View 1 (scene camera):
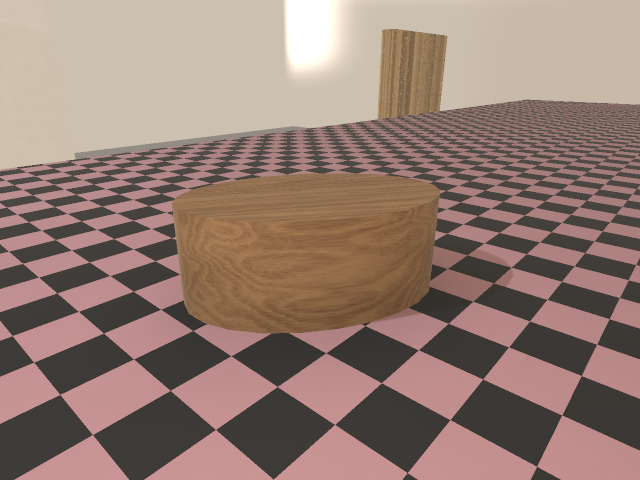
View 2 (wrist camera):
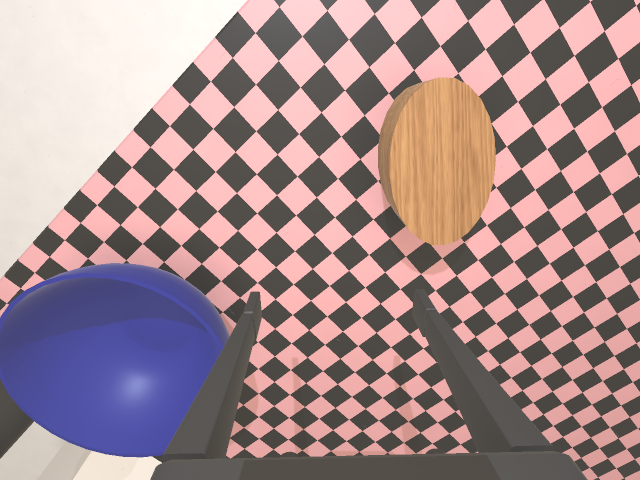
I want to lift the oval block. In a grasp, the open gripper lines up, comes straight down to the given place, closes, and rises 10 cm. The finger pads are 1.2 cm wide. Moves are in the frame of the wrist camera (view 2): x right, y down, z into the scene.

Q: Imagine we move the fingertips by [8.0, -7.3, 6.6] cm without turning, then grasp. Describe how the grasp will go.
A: A finger hits the oval block on the way in.
